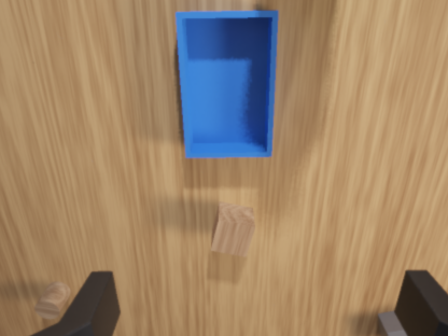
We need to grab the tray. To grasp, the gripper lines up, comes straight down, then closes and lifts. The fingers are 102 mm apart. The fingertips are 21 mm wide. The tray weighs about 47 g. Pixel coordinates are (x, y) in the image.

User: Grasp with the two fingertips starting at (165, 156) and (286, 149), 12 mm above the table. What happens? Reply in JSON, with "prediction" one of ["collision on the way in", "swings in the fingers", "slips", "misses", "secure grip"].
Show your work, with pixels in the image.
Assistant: Way in: clear.
The fingers overlap it by 13 mm from their tips.
Width at the pads: 69 mm
Once gripped, the pads press on it head-on.
Weight: about 47 g
Center of mass: (227, 86), 51 mm horizontally from the middle of where it's gripped
The pads can hold that.
Answer: {"prediction": "secure grip"}
